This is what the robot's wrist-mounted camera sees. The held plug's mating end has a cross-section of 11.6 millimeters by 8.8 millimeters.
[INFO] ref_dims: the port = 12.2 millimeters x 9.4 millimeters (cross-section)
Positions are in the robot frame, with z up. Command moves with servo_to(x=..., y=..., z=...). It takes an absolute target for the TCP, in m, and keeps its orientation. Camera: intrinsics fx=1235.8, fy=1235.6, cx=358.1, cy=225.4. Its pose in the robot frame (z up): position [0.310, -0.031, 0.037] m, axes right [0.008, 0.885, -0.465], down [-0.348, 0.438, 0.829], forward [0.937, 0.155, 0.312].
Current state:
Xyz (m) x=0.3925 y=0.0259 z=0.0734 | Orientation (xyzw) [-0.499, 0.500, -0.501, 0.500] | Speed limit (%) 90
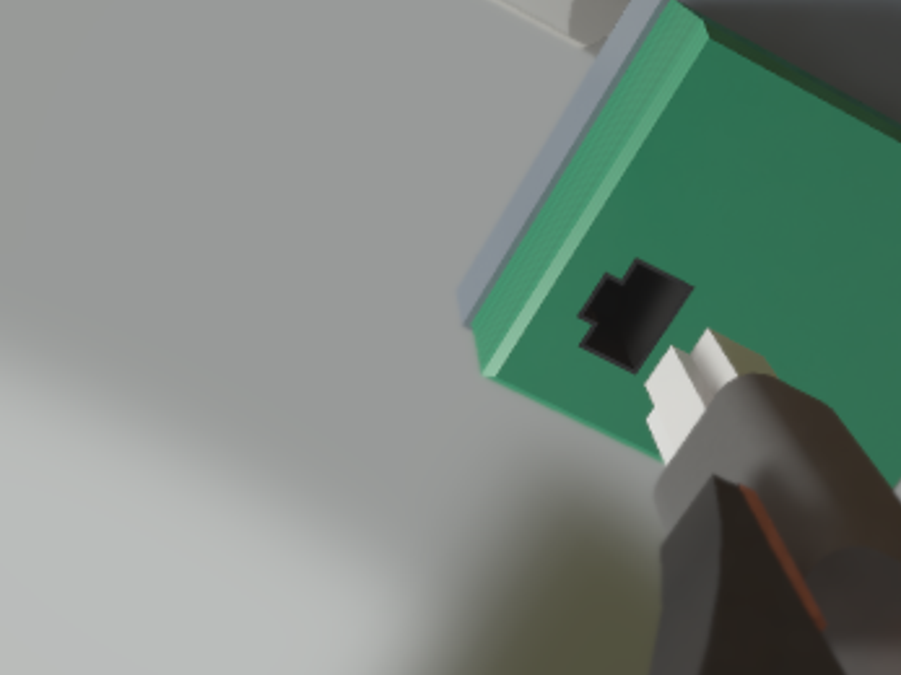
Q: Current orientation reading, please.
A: [-0.499, 0.500, -0.501, 0.500]
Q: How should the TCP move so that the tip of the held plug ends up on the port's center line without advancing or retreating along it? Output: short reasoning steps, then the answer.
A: Now at x=0.3925 y=0.0259 z=0.0734
Move by x=0.0000 y=-0.0002 z=0.0036
x: 0.3925 + 0.0000 = 0.3925
y: 0.0259 - 0.0002 = 0.0257
z: 0.0734 + 0.0036 = 0.0770
Answer: servo_to(x=0.3925, y=0.0257, z=0.0770)
